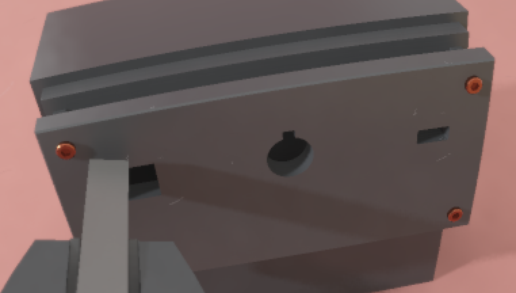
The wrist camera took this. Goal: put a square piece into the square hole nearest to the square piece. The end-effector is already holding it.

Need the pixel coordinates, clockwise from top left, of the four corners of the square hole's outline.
[113, 170], [154, 163], [161, 195], [122, 202]

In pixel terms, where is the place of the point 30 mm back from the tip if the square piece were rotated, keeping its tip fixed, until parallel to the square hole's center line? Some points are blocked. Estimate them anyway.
[106, 280]

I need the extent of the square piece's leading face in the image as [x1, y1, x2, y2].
[89, 159, 128, 192]

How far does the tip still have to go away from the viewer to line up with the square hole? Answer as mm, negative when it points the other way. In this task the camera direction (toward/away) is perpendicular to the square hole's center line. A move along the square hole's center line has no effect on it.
4.9

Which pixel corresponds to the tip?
[108, 176]

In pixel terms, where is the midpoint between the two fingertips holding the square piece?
[103, 254]

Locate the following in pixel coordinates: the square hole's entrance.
[137, 183]

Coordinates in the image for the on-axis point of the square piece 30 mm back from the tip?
[103, 274]

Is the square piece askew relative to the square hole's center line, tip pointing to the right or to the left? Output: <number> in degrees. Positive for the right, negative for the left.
0.7

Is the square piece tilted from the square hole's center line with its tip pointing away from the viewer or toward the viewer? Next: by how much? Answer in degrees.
away, 3.1°

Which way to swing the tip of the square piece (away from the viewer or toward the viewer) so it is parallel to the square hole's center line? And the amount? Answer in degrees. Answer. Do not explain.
toward, 3.1°

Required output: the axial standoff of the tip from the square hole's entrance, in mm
3.9 mm

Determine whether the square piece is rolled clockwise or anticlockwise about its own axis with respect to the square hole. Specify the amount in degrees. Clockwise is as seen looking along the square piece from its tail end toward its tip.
clockwise, 14.3°

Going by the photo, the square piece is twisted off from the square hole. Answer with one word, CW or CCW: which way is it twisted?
CW

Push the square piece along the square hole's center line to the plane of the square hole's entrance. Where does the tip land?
[108, 165]
